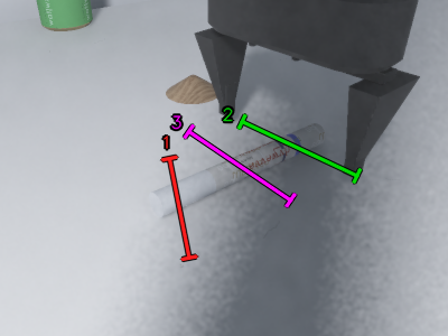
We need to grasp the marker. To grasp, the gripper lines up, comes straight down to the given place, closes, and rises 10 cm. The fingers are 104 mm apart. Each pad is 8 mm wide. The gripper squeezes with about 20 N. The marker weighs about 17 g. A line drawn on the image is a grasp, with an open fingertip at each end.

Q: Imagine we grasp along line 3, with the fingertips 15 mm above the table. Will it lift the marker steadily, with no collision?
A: No.
